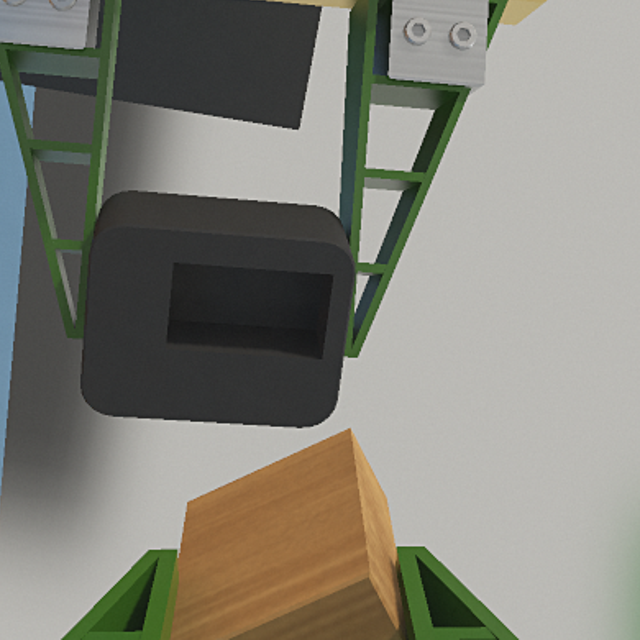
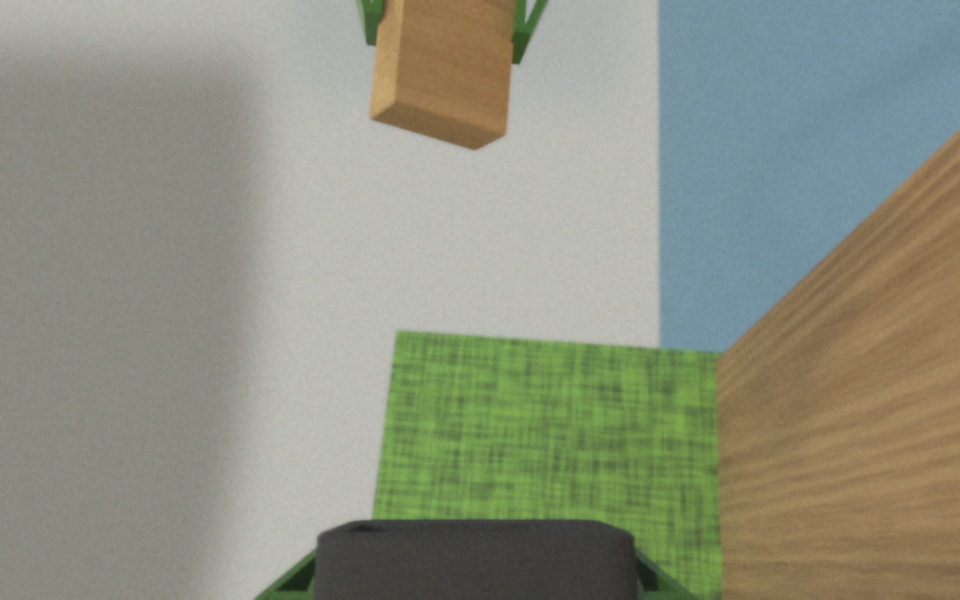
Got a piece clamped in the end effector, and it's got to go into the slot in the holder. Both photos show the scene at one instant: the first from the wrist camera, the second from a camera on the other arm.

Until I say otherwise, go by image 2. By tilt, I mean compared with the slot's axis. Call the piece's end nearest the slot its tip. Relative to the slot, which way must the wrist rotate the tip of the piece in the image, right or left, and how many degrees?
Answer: Right, 4 degrees

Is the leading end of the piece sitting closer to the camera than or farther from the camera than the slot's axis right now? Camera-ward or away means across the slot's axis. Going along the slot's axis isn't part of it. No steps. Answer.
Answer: closer

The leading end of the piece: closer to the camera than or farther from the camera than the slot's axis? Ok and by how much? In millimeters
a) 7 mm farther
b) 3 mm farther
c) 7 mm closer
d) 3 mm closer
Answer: c

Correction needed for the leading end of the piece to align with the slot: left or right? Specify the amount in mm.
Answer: 1 mm right

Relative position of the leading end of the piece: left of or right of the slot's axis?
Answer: left

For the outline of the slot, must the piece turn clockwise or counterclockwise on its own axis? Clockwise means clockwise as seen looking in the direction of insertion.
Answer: clockwise

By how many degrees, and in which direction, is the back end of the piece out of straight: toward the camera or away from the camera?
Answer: 6°, toward the camera

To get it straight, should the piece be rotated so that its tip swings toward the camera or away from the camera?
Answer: Toward the camera

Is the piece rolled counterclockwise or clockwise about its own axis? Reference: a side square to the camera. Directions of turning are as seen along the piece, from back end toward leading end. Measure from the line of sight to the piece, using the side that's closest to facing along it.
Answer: counterclockwise
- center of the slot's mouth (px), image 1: (249, 312)
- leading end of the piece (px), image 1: (287, 498)
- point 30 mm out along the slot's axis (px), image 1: (257, 406)
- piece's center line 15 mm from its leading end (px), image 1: (288, 574)
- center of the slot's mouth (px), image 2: (442, 527)
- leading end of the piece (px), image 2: (438, 128)
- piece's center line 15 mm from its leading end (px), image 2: (445, 41)
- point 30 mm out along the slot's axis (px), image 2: (444, 329)
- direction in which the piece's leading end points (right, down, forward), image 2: [-0.08, 0.99, -0.14]
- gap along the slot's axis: 61 mm
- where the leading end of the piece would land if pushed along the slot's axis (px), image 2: (432, 531)
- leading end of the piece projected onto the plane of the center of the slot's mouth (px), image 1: (260, 274)
